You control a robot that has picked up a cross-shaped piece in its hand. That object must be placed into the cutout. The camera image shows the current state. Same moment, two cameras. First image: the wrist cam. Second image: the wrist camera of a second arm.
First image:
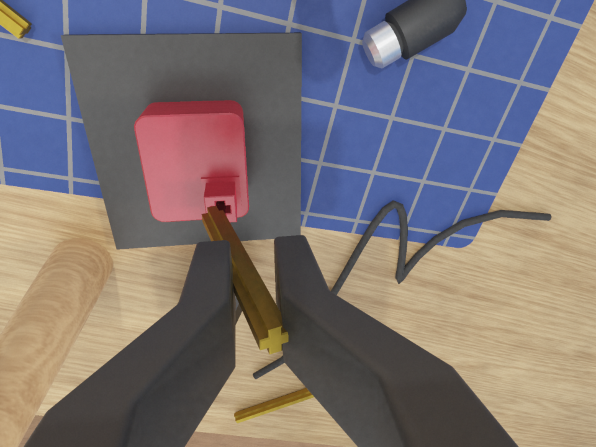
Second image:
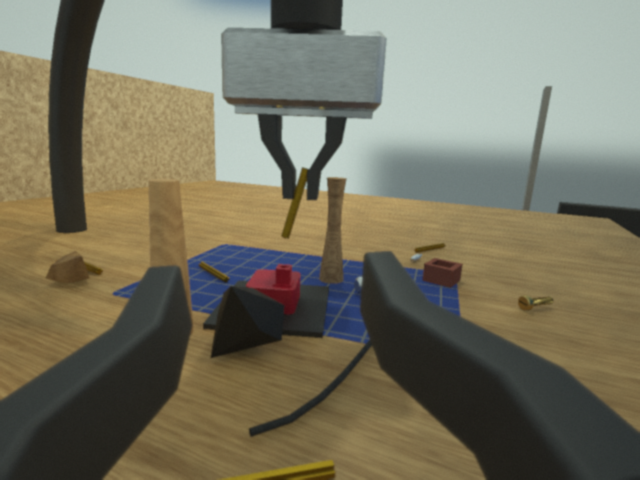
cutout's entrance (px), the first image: (220, 210)
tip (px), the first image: (212, 215)
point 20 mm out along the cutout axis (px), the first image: (218, 234)
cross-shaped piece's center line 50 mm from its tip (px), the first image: (255, 300)
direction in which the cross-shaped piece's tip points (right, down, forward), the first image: [-0.39, -0.45, 0.80]
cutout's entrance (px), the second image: (283, 266)
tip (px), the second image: (285, 237)
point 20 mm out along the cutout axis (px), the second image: (284, 245)
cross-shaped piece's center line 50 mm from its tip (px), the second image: (301, 185)
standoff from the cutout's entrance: 24.4 mm
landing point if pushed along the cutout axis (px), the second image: (284, 262)
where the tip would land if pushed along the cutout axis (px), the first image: (215, 187)
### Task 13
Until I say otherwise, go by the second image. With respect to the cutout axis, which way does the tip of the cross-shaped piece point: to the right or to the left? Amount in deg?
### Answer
left, 15 degrees
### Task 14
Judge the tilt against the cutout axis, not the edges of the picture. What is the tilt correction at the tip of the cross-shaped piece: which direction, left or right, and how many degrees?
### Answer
Right, 15°
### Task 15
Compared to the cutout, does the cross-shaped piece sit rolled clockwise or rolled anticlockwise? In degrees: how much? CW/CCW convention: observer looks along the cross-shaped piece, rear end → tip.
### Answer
0 degrees
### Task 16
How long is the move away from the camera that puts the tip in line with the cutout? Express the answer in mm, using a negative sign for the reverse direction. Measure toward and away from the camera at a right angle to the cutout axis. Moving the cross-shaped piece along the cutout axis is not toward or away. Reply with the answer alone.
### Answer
-10.6
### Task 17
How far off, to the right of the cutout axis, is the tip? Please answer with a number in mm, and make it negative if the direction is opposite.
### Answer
0.5
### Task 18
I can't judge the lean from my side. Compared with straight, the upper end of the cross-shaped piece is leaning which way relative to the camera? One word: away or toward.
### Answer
toward
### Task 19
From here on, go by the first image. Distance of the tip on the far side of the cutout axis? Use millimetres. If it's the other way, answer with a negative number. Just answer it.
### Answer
-10.2
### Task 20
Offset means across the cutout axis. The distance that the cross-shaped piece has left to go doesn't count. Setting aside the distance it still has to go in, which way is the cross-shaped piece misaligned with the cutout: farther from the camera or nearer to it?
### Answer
Nearer
